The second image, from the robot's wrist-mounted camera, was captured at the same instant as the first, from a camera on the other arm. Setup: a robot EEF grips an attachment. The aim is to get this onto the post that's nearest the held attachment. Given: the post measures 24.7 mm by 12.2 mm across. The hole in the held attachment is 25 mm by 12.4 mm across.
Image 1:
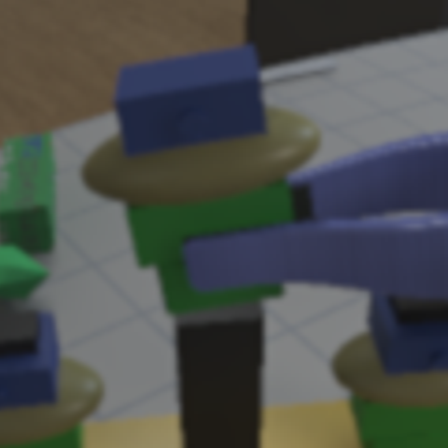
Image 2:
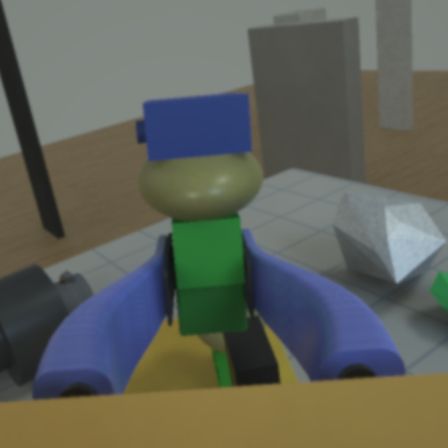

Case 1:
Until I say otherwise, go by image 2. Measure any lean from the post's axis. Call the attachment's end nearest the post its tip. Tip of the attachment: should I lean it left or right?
Right.
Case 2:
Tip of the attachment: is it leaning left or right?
Left.
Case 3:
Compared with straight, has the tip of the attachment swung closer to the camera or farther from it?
closer
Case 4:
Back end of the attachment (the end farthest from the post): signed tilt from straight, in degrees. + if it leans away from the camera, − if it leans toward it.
8°
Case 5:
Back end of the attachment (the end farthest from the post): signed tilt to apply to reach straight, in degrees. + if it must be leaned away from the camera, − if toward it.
-8°
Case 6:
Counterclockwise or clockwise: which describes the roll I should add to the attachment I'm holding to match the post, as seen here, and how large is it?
Counterclockwise, 2°.
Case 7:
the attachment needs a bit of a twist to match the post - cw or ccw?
ccw
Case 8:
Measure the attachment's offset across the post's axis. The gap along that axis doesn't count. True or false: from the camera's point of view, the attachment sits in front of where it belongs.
True
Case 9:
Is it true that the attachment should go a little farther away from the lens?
Yes
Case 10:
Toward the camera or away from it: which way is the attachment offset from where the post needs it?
Toward
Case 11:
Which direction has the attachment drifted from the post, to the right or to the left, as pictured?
It has drifted to the left.
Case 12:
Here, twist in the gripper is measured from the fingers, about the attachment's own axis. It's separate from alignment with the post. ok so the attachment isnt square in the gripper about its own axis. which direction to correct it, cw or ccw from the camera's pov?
cw
